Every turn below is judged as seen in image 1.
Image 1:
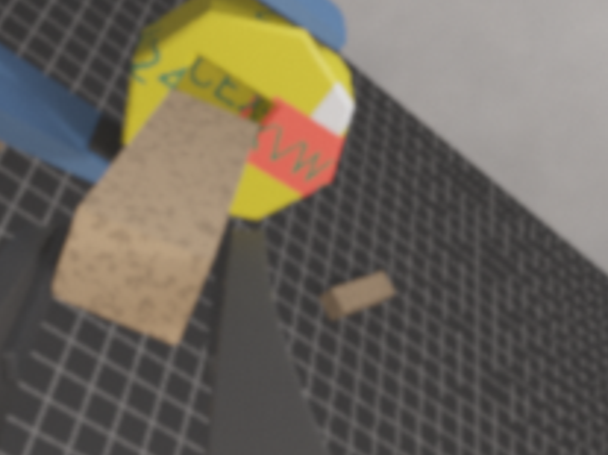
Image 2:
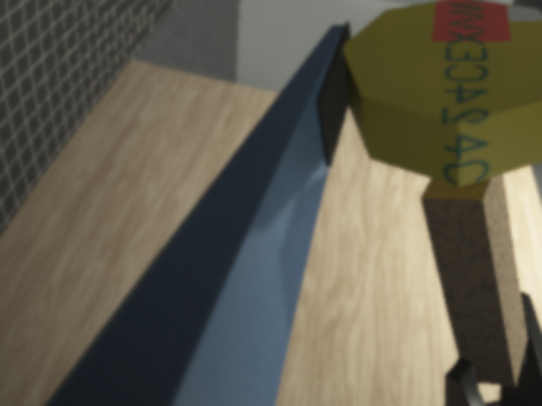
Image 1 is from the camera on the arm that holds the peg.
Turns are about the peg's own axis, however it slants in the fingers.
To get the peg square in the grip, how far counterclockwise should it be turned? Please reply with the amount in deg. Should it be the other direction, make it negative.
21
